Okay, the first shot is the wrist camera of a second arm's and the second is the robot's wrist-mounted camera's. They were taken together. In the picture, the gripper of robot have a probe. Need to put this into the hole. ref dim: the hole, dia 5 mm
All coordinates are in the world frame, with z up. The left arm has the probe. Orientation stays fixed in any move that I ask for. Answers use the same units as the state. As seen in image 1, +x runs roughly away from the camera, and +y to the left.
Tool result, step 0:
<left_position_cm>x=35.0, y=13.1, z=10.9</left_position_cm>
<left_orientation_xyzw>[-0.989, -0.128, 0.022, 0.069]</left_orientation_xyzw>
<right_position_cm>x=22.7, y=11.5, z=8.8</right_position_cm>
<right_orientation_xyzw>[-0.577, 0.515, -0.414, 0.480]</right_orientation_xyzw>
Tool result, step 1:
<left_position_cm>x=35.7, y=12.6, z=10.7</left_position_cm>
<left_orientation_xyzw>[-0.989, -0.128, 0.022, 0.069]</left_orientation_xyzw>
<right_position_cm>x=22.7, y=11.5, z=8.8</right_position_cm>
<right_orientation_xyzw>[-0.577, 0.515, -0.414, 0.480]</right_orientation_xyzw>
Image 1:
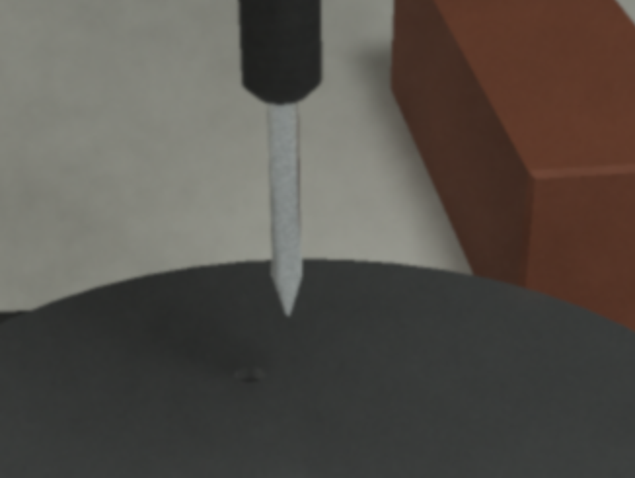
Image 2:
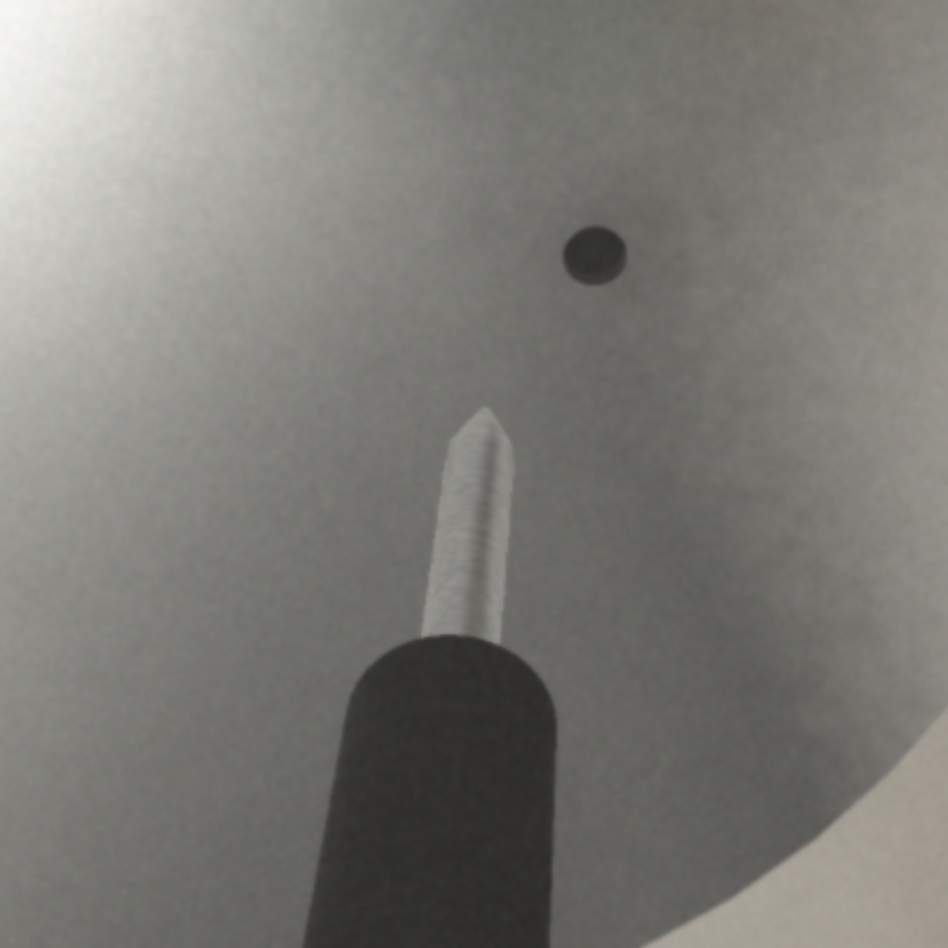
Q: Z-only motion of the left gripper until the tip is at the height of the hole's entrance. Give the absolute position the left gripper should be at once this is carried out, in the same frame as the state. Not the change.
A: x=35.7, y=12.6, z=9.2
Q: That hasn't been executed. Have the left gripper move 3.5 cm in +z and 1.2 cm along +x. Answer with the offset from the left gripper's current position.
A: x=1.2, y=0.0, z=3.5
